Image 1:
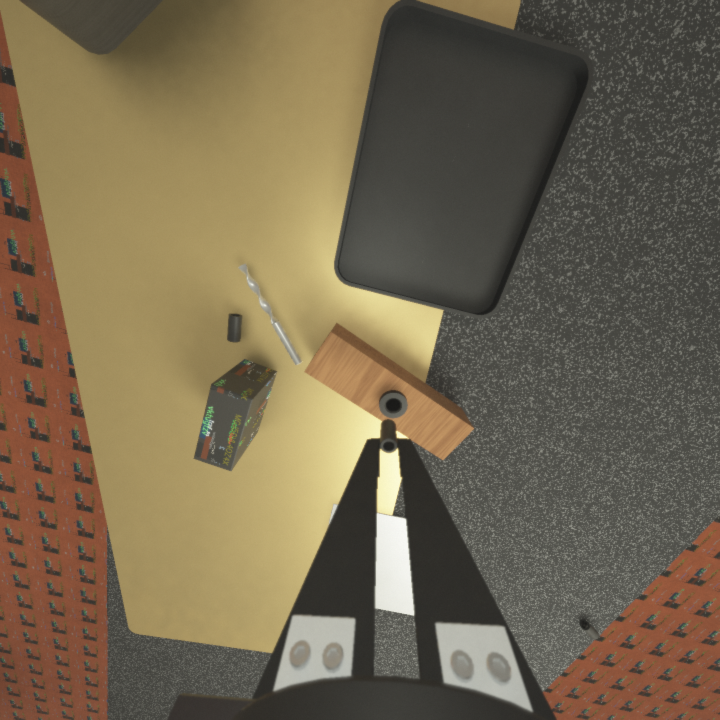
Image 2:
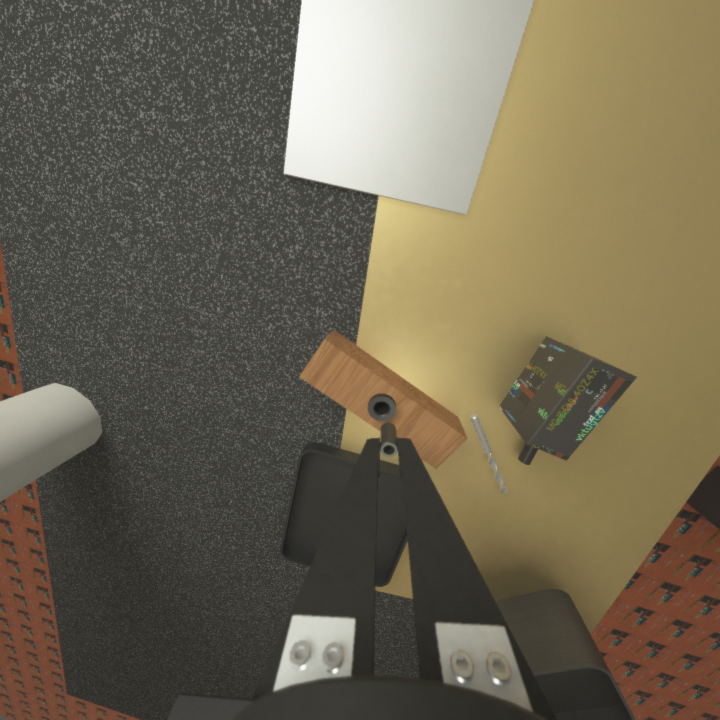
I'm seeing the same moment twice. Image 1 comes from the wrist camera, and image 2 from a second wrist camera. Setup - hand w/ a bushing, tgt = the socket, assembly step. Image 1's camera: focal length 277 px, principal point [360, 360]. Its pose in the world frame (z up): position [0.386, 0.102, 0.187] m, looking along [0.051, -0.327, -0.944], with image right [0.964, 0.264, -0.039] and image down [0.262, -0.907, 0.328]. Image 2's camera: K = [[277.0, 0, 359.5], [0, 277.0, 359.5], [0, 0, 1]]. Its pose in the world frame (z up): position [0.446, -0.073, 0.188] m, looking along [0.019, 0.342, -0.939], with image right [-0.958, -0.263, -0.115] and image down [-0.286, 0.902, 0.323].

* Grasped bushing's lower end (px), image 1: [388, 426]
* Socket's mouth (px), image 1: [393, 405]
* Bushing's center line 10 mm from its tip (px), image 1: [388, 435]
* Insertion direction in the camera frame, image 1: [0.04, -0.33, 0.94]
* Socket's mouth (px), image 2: [381, 409]
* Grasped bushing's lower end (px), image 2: [388, 429]
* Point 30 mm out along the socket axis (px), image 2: [379, 434]
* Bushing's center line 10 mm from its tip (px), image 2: [388, 439]
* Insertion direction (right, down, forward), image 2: [0.11, -0.32, 0.94]
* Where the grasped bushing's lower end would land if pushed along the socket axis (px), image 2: [388, 409]
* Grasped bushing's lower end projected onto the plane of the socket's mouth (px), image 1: [386, 405]
